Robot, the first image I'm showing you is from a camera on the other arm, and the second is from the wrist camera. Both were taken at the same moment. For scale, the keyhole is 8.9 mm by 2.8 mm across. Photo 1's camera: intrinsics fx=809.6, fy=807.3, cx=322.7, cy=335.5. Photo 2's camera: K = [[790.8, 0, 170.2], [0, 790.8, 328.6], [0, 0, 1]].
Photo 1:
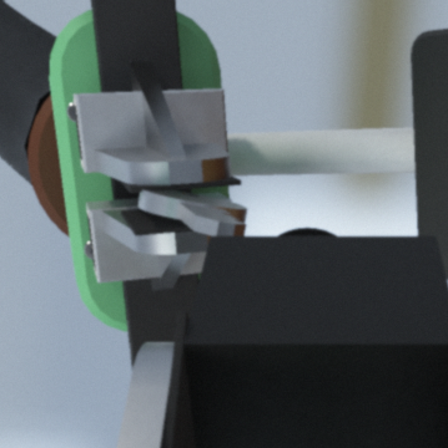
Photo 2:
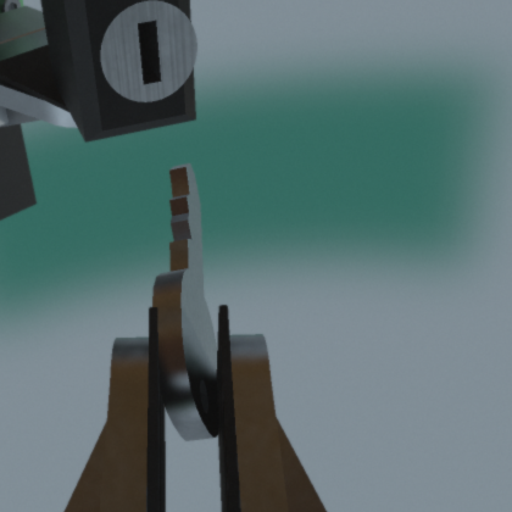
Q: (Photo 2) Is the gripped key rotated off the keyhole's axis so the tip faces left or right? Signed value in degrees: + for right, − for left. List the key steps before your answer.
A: Tip at [184, 170]
30 mm back along its center line: [189, 353]
If it were straight, that would be at [266, 287]
The difference has a component of 66.3 px left
At about 8.15 px/mm, that's 66.3 / 8.15 = 8.1 mm
Its tail end leans asin(8.1 / 30) = 16° that way, so its tip points right
=> +16
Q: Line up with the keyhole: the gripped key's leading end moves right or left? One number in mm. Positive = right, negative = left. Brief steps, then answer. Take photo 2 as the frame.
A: Tip at [184, 170], keyhole at [149, 53]
Gap along the axis ≈ 12.8 mm
Pushed straight in, it lands at [158, 134]
Its miss has a component of 8.1 px right
Scale that way ≈ 6.5 px/mm
Offset = 8.1 / 6.5 = 1.2 mm
=> -1.2
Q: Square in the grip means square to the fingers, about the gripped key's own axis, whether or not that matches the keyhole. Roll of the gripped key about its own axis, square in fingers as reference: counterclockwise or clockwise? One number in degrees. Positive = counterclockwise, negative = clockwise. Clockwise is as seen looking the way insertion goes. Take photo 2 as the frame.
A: +14
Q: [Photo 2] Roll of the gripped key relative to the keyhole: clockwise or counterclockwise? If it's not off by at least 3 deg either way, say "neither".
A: counterclockwise
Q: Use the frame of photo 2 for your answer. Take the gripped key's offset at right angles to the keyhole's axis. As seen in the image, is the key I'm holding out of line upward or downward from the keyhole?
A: downward
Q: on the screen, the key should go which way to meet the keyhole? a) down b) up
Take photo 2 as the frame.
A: b
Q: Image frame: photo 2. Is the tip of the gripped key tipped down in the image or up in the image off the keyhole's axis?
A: up
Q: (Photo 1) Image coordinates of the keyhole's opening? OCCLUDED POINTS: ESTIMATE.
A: [307, 274]
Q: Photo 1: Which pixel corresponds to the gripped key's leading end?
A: [225, 230]
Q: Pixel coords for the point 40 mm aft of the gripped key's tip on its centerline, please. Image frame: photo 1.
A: [184, 201]
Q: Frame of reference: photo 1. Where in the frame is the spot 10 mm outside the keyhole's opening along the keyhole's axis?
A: [308, 240]
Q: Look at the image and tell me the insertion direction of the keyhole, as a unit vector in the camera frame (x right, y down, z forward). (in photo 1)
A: [0.00, 0.56, -0.83]
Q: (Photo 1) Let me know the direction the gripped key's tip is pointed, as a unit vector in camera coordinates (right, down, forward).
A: [0.31, 0.27, -0.91]
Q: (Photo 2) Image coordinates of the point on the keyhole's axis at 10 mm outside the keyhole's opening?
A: [170, 77]
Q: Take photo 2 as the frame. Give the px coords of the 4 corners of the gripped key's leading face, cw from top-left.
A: [173, 166], [190, 163], [194, 175], [178, 178]
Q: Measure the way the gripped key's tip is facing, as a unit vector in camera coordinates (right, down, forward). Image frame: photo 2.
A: [-0.01, -0.84, 0.54]
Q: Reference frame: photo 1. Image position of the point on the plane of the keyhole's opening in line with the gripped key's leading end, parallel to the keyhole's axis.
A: [216, 272]
